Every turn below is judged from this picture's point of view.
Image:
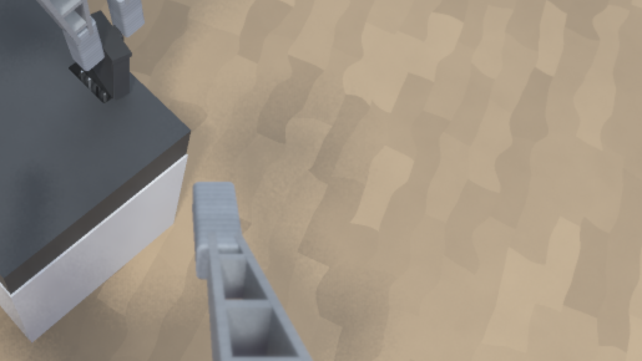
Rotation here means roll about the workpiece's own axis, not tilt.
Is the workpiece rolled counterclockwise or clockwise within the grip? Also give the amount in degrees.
Clockwise, 12°
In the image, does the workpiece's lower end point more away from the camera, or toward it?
Away
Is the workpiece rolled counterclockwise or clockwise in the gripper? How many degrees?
Clockwise, 12°
